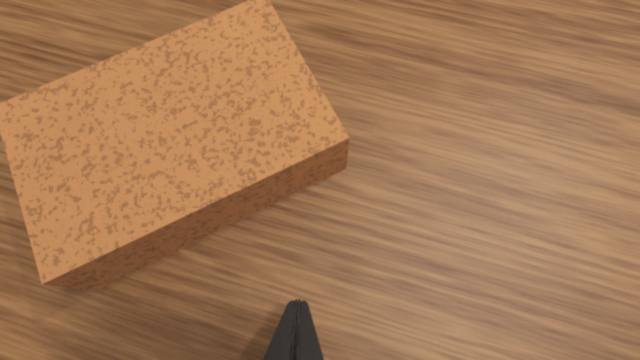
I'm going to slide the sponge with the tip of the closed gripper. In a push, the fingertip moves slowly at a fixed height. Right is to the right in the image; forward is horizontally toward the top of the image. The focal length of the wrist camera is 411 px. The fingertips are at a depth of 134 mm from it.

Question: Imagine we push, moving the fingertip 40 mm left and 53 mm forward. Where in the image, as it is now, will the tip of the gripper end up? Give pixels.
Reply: (194, 156)

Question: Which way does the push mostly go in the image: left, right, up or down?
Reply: up

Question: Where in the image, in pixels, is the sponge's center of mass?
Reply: (181, 139)

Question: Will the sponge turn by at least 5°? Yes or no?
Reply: No

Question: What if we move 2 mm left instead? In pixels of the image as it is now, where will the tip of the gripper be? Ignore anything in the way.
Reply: (293, 307)

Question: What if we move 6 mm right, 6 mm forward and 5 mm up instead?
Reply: (314, 285)

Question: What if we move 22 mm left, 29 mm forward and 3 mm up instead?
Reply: (234, 218)
